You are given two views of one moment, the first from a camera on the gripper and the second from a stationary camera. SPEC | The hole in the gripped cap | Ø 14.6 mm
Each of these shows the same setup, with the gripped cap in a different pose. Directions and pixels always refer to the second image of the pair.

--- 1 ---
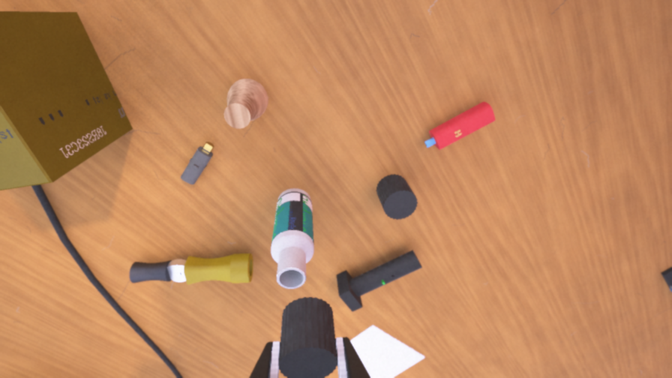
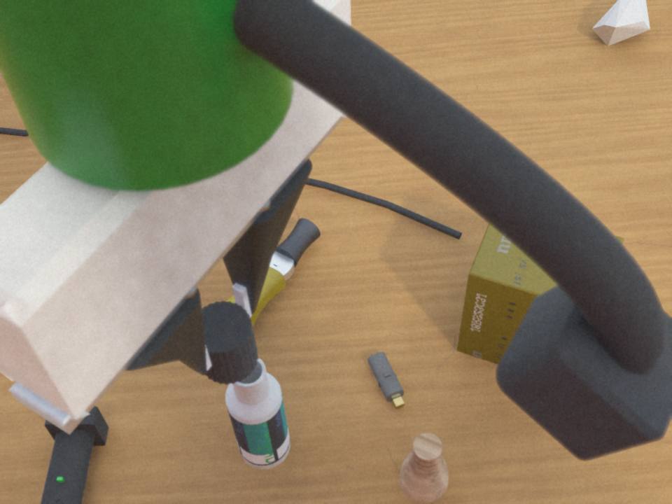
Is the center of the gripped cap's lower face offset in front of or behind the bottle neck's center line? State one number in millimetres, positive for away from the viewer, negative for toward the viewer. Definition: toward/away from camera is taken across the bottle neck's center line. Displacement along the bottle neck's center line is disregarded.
-4.7
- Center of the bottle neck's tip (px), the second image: (247, 370)
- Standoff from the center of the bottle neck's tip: 19.2 mm

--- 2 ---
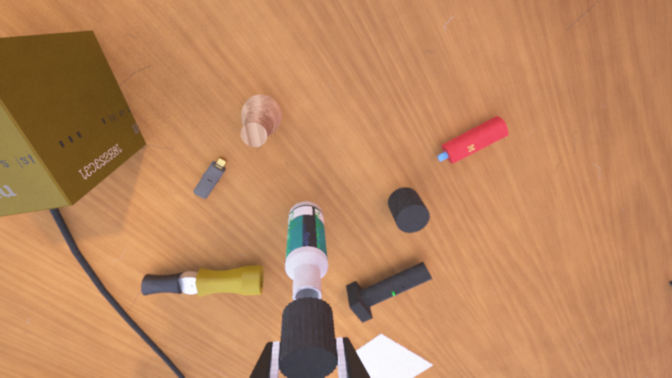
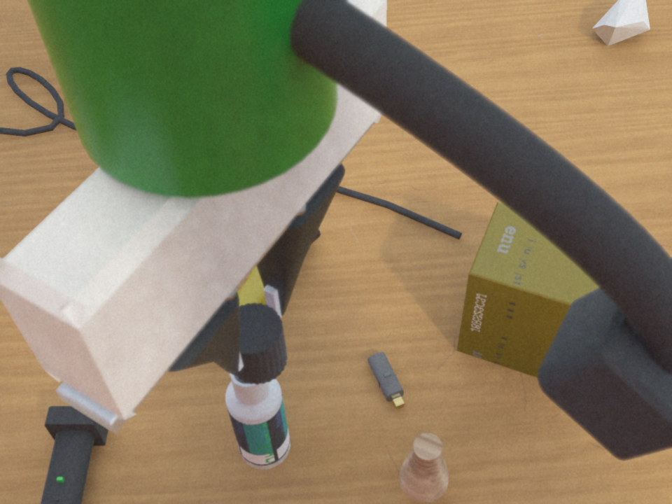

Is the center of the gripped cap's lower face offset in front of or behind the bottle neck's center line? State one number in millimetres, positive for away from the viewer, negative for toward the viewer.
-5.0
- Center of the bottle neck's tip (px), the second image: (247, 370)
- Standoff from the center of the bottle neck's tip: 14.6 mm

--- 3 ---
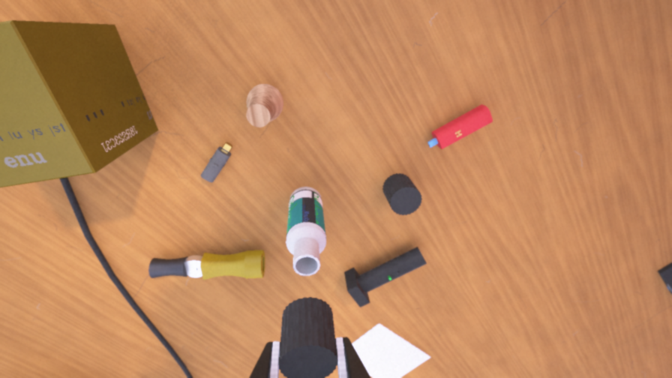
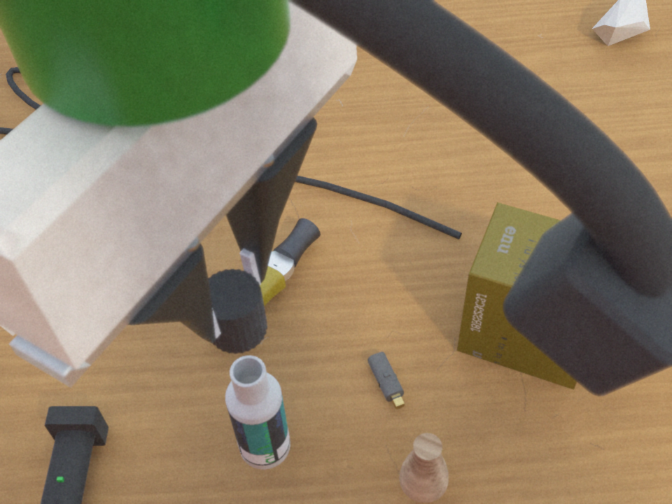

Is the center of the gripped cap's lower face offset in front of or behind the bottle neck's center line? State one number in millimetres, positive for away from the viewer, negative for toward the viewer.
-0.2
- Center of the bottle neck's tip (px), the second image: (247, 370)
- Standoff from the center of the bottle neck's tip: 29.2 mm

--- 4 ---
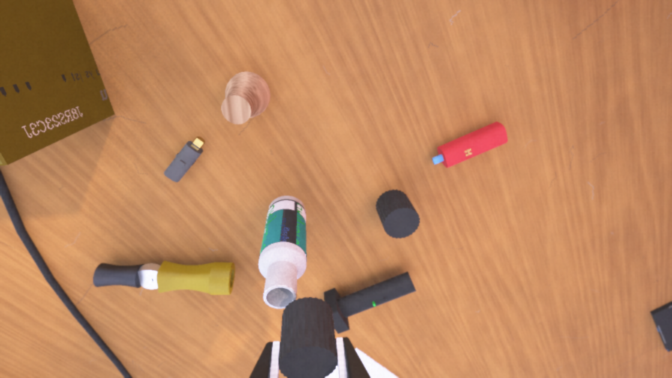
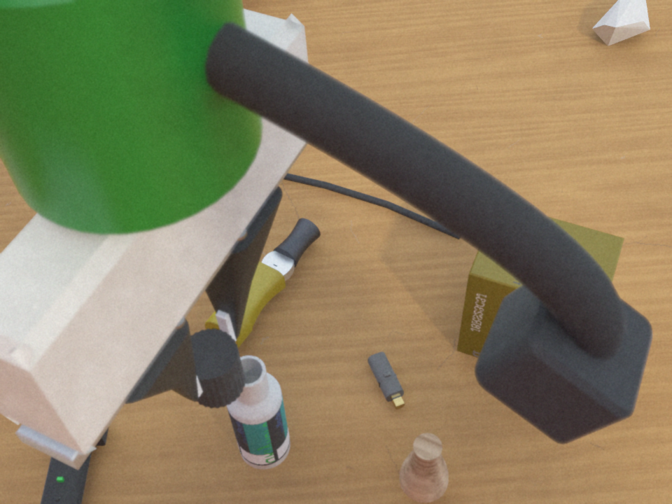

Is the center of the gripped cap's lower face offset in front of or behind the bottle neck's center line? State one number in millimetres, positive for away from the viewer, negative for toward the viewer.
-4.0
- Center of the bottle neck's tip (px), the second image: (247, 370)
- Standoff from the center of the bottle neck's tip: 4.3 mm

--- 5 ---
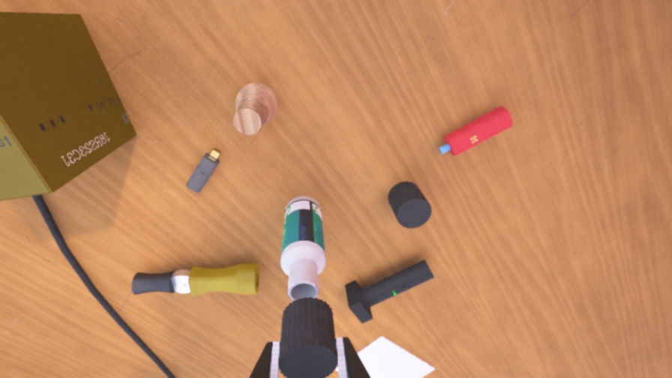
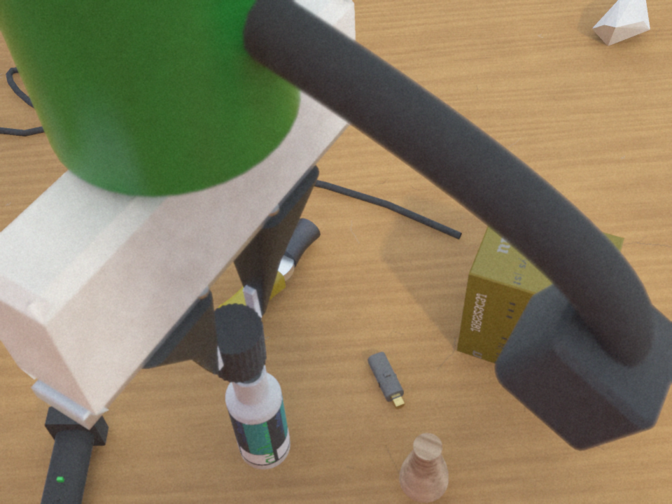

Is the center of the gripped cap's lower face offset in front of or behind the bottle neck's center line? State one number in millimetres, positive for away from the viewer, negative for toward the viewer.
-0.2
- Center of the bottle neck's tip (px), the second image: (247, 370)
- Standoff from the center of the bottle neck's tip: 10.7 mm
